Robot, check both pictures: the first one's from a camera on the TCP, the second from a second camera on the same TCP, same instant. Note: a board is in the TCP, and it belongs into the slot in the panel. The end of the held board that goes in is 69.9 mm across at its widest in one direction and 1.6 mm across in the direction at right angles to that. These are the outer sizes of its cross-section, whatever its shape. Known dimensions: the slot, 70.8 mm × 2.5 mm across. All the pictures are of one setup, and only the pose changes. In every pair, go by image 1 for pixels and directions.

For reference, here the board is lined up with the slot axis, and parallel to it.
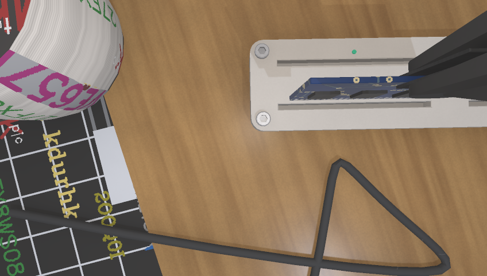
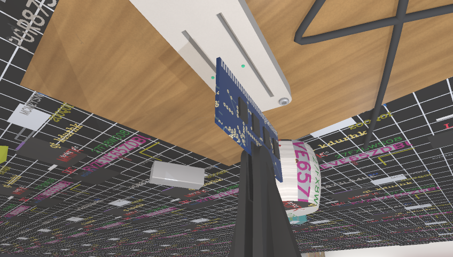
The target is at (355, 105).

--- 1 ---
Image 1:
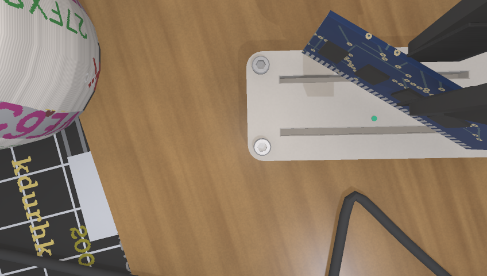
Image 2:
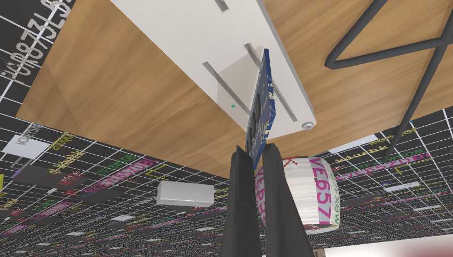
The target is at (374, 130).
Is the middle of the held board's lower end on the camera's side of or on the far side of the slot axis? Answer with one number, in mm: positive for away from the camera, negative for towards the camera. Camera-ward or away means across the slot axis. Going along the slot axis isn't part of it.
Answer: 3.6
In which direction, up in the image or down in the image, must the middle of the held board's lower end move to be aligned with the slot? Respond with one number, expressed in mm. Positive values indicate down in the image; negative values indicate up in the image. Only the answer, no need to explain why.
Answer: 11.0
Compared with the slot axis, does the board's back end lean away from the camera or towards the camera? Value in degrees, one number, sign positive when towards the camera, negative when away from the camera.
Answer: -2
